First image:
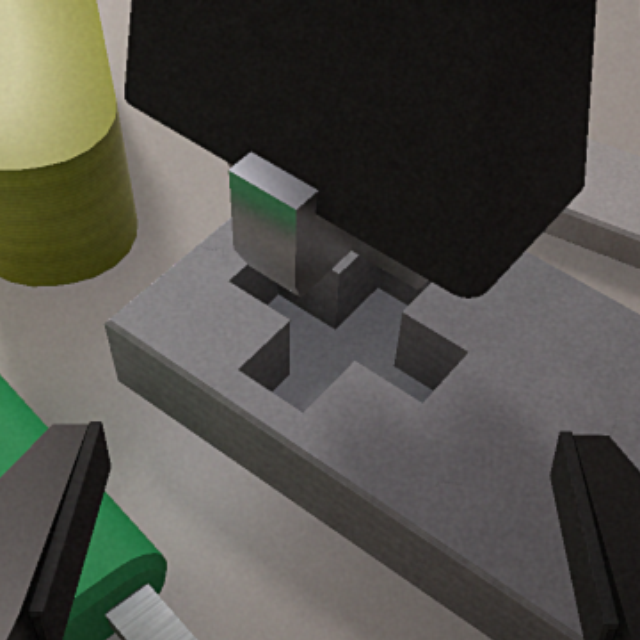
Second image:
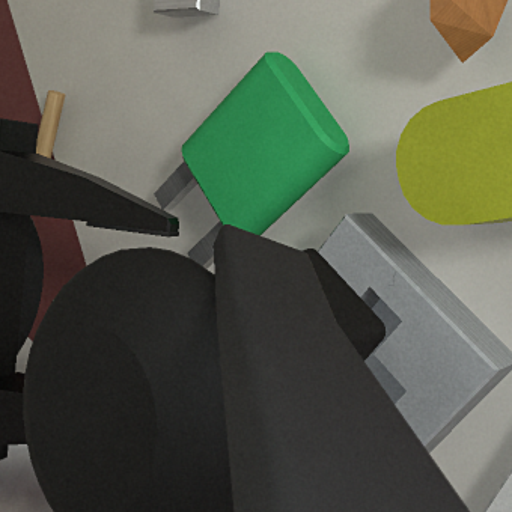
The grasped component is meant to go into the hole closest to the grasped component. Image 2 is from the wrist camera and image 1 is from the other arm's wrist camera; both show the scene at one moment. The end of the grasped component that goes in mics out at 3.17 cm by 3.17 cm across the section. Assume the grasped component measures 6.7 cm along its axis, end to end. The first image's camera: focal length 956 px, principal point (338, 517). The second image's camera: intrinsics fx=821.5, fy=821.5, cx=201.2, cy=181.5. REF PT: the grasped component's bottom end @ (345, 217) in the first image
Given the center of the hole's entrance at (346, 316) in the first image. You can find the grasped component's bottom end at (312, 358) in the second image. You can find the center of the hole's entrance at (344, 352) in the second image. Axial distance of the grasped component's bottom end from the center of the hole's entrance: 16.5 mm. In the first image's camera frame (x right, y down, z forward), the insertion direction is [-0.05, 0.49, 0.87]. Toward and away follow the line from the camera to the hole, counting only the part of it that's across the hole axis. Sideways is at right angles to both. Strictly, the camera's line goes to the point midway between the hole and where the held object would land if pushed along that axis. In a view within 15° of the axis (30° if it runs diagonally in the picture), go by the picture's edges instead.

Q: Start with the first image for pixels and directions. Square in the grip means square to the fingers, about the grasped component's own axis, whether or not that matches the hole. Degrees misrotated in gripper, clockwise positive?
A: +13°

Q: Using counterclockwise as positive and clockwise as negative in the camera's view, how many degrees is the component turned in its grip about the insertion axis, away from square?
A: -13°

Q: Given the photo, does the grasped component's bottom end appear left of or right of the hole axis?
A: Left

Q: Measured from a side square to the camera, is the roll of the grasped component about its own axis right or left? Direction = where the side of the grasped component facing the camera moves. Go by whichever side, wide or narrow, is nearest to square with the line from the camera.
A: Left

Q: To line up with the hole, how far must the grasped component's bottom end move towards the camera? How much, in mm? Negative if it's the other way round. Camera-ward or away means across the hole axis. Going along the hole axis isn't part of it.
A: 1

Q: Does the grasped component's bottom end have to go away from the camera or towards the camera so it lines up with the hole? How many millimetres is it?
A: Towards, 1 mm
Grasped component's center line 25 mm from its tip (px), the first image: (358, 31)
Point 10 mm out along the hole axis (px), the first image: (351, 264)
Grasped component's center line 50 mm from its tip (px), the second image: (160, 400)
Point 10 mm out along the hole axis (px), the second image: (322, 358)
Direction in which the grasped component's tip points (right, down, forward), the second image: [0.65, 0.01, 0.76]
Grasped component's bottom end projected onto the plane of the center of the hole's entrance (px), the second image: (350, 348)
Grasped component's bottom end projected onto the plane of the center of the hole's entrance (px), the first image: (338, 307)
